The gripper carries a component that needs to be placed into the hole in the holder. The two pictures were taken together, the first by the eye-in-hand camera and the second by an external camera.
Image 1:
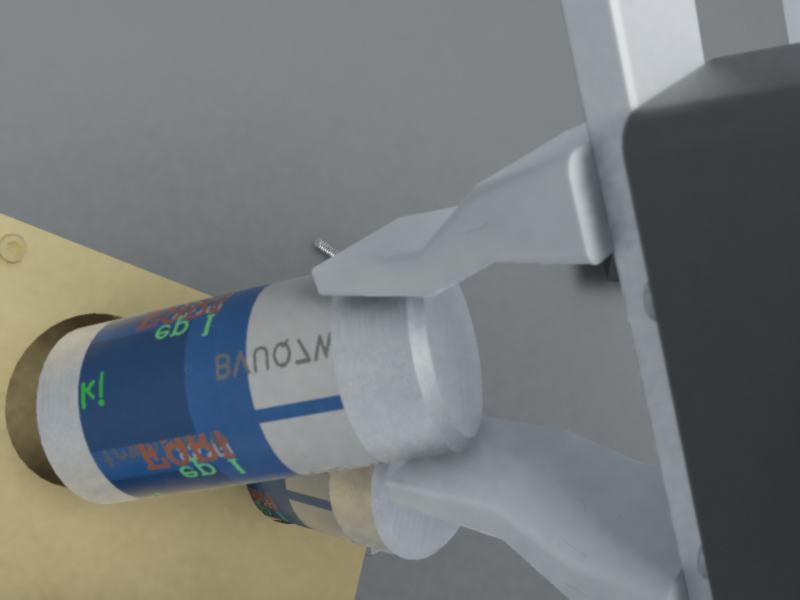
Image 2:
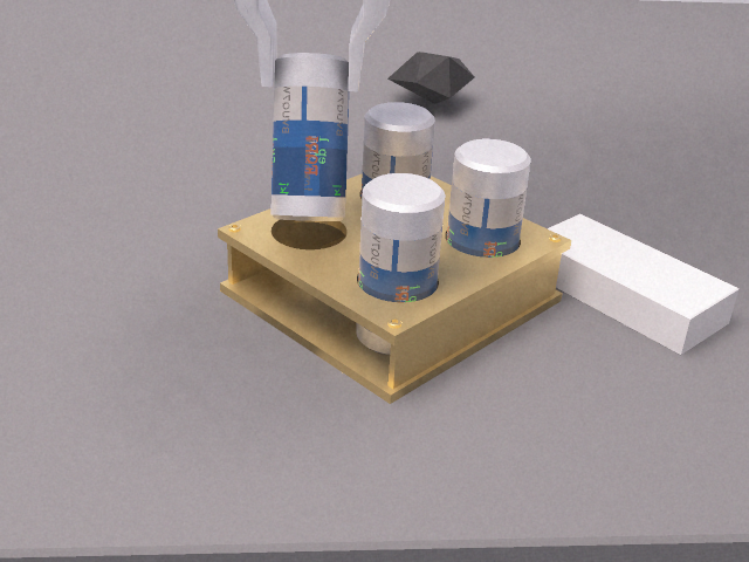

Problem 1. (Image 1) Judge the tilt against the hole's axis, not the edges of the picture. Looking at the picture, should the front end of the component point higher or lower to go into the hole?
higher

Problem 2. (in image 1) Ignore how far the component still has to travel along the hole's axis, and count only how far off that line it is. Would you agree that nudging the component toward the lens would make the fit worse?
Yes

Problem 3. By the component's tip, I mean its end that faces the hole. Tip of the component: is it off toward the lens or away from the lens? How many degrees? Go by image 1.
Toward the lens, 20°

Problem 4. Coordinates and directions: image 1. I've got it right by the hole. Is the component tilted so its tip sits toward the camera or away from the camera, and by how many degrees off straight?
Tip toward the camera, 20°

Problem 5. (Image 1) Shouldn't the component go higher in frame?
Yes

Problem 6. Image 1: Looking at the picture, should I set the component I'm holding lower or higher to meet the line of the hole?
higher

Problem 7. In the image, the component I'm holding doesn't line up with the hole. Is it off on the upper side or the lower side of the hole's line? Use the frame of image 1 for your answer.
lower
